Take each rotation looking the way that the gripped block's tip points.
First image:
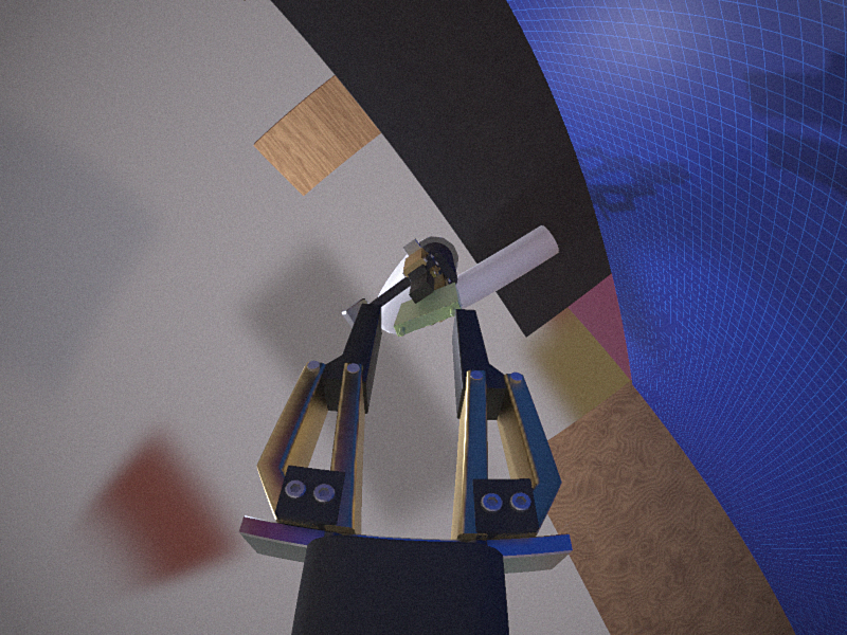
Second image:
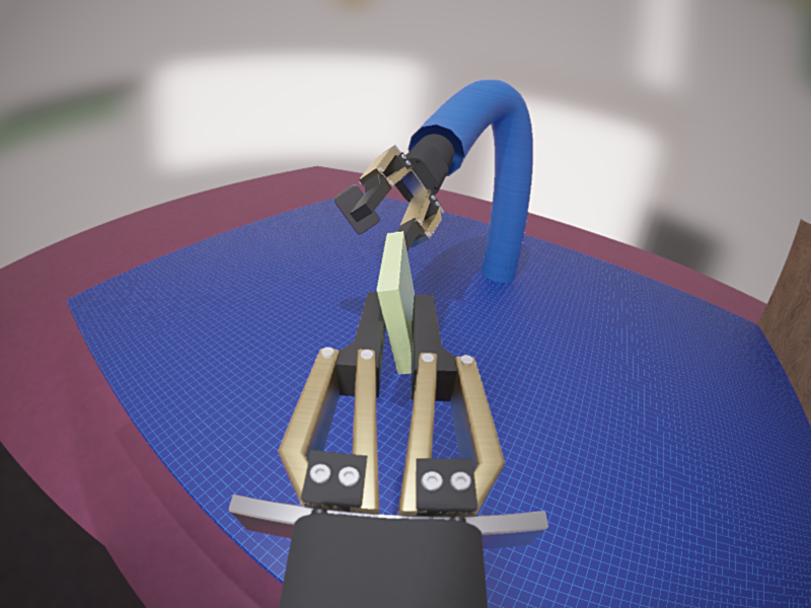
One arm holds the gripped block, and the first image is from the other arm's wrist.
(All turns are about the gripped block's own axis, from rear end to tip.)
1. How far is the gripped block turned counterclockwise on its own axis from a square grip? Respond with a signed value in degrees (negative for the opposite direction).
13
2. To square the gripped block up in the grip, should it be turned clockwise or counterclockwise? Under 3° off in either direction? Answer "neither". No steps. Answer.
Clockwise
